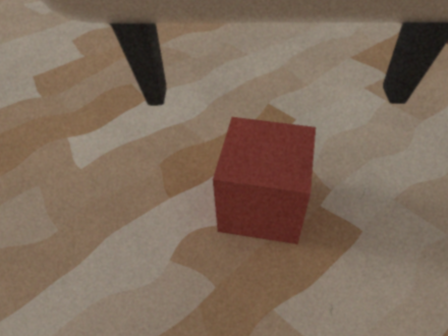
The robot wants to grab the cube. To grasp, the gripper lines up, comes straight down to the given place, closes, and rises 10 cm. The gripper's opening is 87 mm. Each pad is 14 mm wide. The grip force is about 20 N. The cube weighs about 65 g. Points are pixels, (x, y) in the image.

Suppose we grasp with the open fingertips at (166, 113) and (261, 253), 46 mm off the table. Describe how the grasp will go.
The fingers miss it, and close on air.
